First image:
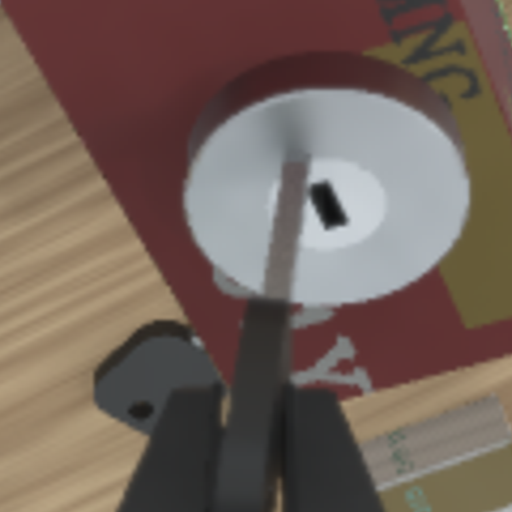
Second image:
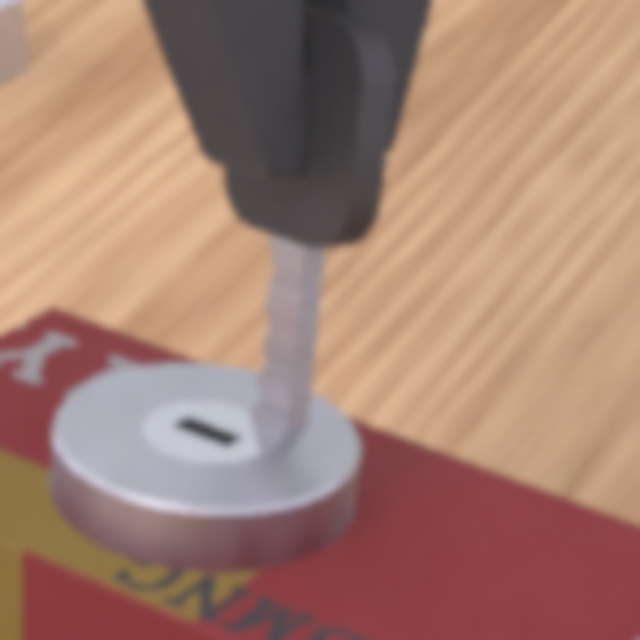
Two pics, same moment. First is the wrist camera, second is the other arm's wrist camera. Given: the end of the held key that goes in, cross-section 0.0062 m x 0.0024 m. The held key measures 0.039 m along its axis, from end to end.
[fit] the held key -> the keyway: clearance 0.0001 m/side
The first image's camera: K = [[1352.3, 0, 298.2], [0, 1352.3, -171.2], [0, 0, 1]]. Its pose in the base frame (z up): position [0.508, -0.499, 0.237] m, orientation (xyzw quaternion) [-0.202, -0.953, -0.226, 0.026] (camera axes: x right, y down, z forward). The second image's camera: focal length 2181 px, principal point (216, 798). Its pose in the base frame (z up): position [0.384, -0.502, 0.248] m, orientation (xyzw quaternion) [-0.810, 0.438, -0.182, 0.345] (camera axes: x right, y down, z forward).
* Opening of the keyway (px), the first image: (327, 204)
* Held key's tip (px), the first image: (299, 157)
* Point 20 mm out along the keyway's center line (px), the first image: (334, 365)
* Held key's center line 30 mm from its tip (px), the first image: (254, 451)
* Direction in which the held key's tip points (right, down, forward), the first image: [0.12, -0.61, 0.78]
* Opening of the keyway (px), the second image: (207, 431)
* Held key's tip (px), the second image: (274, 450)
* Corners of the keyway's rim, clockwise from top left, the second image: (171, 426), (187, 416), (243, 437), (227, 448)
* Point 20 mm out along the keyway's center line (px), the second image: (222, 231)
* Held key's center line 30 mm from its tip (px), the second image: (305, 116)
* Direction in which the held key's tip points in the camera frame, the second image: [-0.08, 0.90, 0.42]
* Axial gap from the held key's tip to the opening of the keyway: 0.6 mm
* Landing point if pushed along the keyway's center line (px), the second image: (274, 456)
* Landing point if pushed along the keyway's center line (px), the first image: (299, 153)

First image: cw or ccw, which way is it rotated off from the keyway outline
cw

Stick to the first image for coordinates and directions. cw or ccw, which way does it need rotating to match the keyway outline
ccw

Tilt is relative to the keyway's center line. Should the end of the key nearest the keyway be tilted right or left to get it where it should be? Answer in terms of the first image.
left

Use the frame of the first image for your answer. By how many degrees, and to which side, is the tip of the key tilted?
8° to the right

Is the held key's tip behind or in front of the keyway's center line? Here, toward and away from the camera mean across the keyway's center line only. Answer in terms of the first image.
In front

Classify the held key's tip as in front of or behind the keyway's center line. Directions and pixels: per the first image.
In front

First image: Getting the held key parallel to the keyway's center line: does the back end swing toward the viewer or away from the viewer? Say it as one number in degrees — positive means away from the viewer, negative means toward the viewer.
-10

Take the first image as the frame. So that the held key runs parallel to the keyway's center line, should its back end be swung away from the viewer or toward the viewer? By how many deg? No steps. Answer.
Toward, 10 degrees

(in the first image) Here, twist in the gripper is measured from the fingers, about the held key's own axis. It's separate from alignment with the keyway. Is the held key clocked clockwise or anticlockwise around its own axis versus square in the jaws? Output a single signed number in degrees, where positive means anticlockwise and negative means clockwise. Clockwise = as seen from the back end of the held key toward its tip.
1
